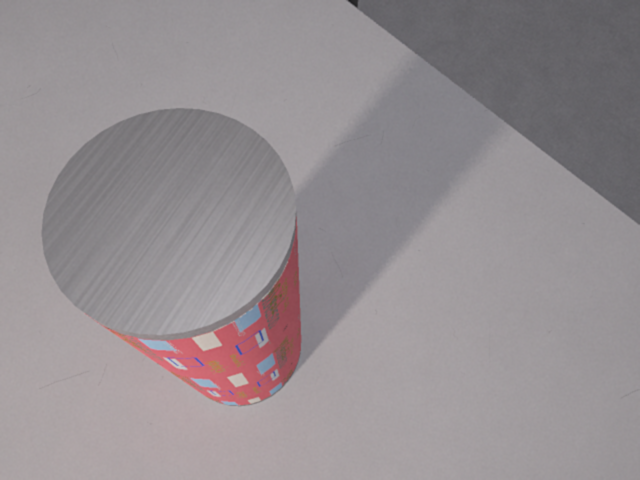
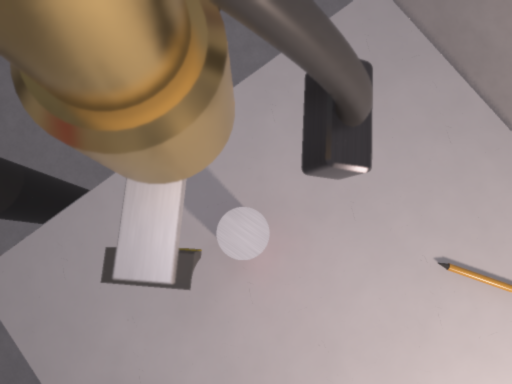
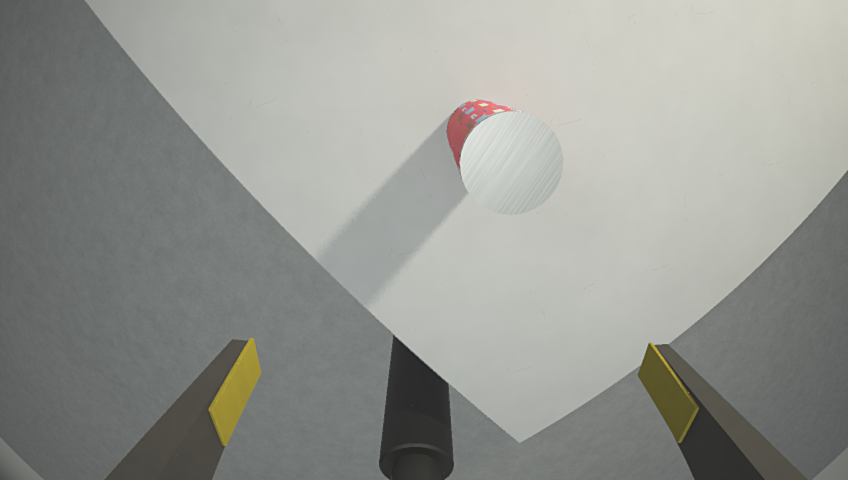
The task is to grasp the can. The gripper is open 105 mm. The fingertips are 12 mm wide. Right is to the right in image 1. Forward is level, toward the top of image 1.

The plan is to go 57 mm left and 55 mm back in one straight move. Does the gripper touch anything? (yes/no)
no
